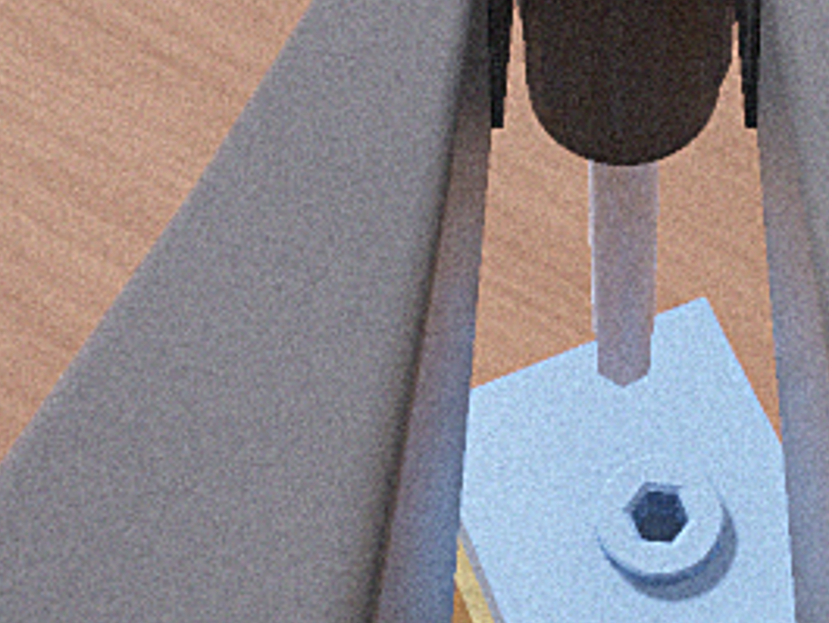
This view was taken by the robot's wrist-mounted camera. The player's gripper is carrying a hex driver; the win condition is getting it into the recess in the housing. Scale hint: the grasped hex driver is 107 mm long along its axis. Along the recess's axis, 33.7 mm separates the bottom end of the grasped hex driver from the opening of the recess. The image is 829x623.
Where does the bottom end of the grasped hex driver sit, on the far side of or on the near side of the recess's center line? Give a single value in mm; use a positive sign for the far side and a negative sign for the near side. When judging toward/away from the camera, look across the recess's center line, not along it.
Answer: 3.8
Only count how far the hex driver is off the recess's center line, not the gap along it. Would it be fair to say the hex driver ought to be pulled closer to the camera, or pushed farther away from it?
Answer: pulled
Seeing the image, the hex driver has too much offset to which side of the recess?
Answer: The left
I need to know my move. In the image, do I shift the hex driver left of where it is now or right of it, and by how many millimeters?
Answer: Right of it, 4.4 mm
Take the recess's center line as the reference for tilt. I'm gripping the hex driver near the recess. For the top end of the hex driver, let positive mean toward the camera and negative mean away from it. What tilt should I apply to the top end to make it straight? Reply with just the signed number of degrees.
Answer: -3
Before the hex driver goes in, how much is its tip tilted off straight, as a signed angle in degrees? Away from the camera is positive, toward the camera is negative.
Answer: +3°
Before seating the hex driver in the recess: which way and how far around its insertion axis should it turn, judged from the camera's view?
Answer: counterclockwise 24°
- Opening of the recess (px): (659, 514)
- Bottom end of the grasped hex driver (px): (623, 361)
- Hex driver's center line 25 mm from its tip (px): (623, 263)
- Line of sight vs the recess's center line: 23°
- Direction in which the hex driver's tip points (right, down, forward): [0.00, 0.55, 0.83]
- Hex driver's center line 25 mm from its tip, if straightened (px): (622, 251)
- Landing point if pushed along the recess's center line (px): (624, 484)
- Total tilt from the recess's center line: 3°
